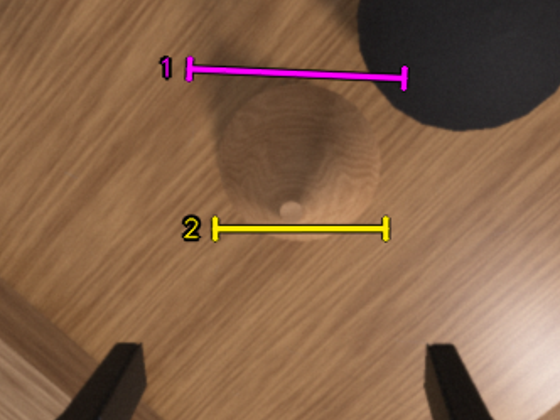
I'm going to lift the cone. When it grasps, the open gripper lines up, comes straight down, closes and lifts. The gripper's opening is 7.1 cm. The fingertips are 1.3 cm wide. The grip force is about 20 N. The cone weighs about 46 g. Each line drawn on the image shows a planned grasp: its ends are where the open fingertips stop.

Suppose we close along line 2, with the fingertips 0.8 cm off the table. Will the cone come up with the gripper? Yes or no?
No
